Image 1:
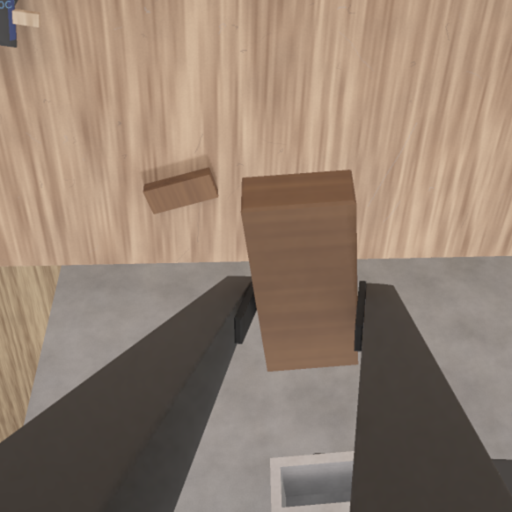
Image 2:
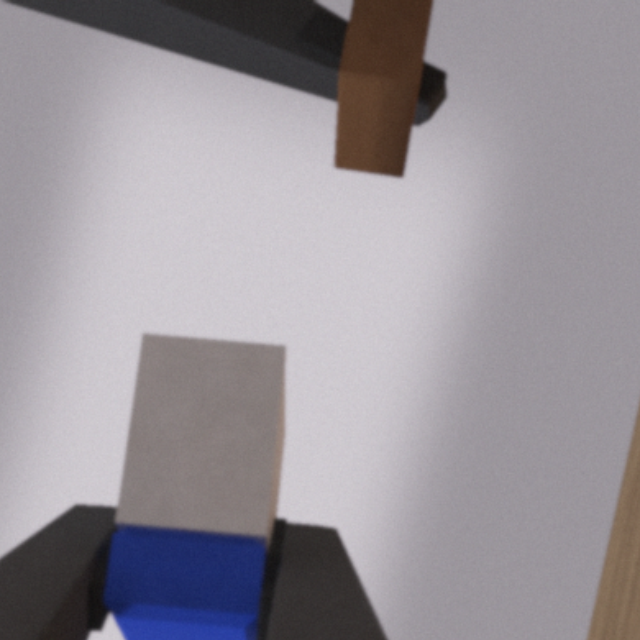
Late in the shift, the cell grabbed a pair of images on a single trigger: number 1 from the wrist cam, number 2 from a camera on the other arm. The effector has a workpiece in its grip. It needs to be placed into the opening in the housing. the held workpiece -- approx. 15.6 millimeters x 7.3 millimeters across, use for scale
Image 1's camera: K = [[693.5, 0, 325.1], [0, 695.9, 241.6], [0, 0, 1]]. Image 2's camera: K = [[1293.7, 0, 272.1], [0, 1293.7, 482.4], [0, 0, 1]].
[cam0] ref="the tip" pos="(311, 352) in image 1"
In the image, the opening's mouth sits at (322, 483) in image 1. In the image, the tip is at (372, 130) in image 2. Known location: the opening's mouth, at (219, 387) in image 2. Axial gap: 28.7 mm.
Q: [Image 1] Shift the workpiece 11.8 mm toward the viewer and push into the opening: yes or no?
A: No. Tilt the workpiece's rear end 5° toward the viewer, pivoting on its tip. Then make that move, and guide it straight in.
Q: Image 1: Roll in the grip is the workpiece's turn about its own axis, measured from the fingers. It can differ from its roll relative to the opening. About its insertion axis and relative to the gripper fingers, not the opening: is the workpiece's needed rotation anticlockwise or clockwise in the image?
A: clockwise
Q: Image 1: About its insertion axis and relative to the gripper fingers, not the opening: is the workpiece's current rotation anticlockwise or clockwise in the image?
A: anticlockwise
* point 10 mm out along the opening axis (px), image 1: (321, 461)
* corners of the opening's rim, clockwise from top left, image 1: (280, 466), (361, 460), (366, 500), (281, 507)
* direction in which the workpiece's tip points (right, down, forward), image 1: [0.04, 0.71, 0.70]
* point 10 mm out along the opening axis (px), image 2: (231, 289)
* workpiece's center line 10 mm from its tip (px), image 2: (387, 47)
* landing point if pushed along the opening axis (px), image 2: (349, 400)
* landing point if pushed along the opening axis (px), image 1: (317, 427)
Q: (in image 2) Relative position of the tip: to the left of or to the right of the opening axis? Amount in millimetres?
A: right, 11.8 mm
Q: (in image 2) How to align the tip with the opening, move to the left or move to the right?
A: left
